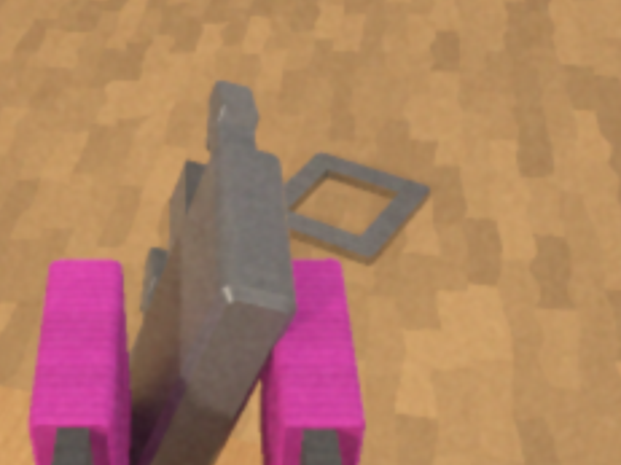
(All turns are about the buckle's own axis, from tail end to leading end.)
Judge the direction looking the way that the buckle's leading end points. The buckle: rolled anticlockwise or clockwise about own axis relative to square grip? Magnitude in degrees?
Clockwise, 18°

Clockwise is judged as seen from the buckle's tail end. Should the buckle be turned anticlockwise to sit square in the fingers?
Yes

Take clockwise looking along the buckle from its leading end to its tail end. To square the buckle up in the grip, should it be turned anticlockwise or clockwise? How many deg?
Clockwise, 18°
